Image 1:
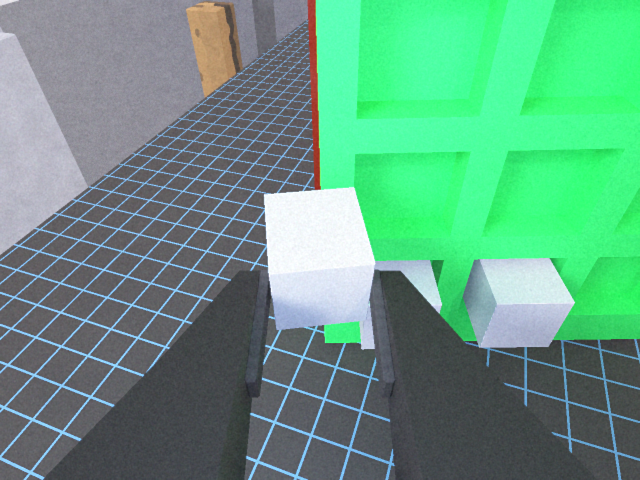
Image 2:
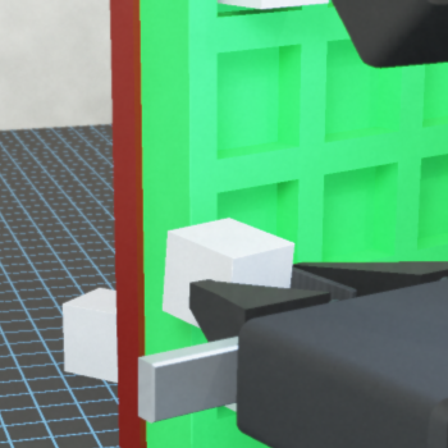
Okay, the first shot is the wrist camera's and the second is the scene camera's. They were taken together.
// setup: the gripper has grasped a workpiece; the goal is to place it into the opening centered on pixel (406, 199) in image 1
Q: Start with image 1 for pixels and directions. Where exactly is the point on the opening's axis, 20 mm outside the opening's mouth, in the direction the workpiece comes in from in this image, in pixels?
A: (418, 249)
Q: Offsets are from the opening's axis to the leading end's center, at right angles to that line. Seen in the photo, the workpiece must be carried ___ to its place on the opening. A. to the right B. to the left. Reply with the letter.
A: A
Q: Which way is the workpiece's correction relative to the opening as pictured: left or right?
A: Right
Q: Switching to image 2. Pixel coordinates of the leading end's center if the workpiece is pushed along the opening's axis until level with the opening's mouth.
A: (181, 258)
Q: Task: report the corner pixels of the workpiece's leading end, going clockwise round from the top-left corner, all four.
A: (167, 231), (228, 217), (222, 294), (162, 310)
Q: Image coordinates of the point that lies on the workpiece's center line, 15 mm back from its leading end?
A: (234, 280)
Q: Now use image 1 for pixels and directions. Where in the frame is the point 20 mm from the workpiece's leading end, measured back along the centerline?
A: (319, 282)
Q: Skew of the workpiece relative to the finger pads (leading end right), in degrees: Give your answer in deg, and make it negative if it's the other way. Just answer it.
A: -7
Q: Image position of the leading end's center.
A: (309, 222)
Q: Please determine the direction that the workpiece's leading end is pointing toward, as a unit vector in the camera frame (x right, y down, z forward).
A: [-0.13, -0.73, 0.67]
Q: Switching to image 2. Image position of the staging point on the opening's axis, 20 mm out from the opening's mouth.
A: (303, 251)
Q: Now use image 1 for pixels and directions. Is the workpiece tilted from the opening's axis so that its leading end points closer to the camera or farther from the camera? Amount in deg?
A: closer, 6 deg
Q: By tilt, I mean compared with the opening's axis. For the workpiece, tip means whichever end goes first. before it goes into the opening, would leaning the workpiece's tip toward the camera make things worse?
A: yes
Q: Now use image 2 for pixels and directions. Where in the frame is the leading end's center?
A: (195, 263)
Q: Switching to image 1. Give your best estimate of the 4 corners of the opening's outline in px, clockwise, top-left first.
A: (355, 153), (470, 151), (449, 237), (351, 239)
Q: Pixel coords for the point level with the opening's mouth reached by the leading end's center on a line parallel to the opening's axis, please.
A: (310, 207)
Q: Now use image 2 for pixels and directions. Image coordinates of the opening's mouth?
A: (258, 235)
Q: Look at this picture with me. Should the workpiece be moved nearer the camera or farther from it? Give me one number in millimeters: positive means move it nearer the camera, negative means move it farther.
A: -23 mm
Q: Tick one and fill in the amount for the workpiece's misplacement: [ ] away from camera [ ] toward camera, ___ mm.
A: Toward camera, 23 mm
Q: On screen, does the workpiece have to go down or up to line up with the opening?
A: Up
